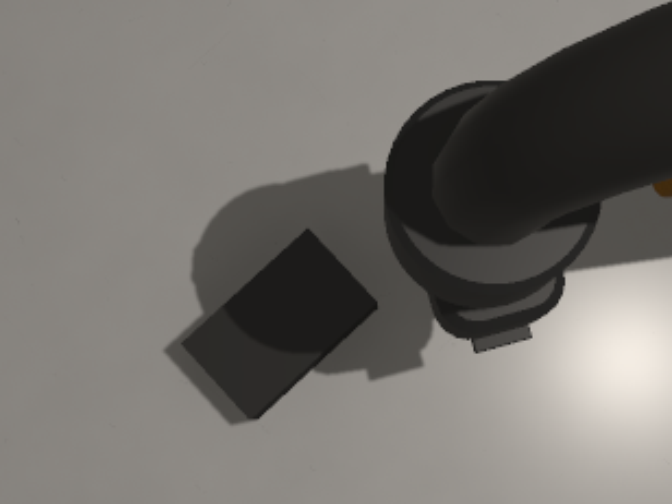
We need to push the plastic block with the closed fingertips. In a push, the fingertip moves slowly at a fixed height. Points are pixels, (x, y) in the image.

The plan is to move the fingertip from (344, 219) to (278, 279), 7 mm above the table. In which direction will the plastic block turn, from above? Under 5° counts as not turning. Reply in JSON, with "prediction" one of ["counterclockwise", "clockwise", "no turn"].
{"prediction": "counterclockwise"}
